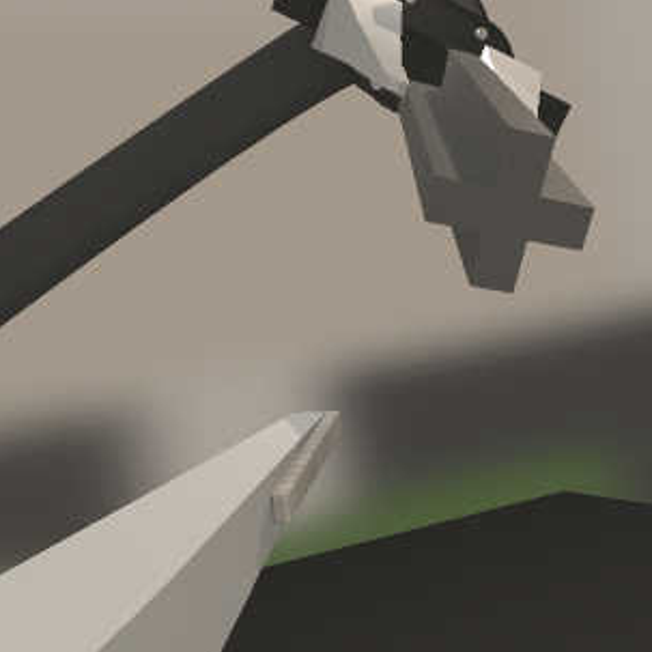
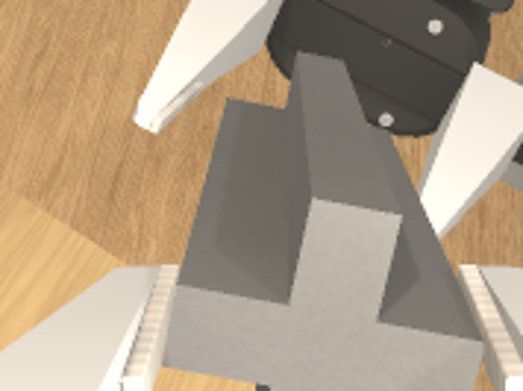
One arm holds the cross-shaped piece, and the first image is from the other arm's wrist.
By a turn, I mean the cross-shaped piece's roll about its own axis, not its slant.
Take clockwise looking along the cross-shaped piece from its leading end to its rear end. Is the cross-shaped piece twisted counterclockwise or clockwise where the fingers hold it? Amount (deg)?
11.6° counterclockwise
